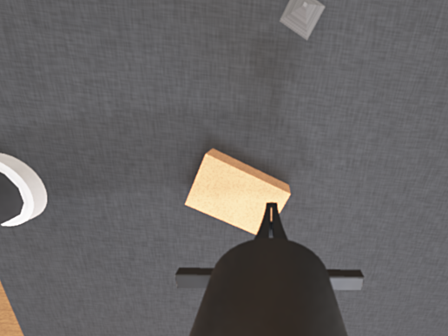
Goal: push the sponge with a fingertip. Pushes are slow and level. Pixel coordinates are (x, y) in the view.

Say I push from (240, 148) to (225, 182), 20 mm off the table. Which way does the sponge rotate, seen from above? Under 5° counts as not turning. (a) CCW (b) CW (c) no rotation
a
